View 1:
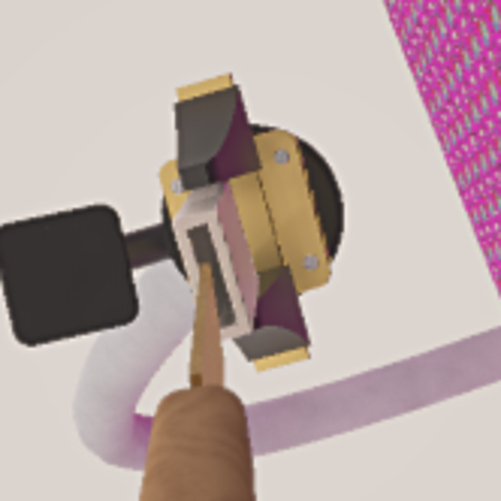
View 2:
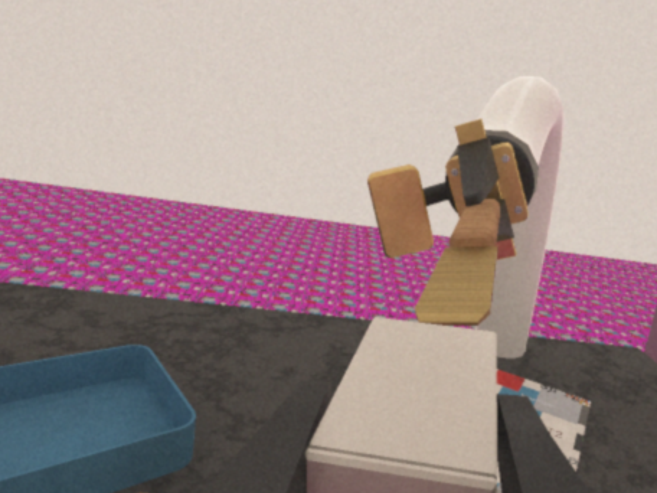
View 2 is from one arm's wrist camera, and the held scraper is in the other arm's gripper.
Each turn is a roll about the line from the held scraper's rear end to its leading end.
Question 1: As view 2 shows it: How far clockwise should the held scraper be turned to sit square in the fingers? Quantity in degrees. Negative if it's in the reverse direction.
-12
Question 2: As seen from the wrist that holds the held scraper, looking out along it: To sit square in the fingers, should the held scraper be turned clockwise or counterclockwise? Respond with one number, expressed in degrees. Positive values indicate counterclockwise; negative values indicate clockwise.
-12
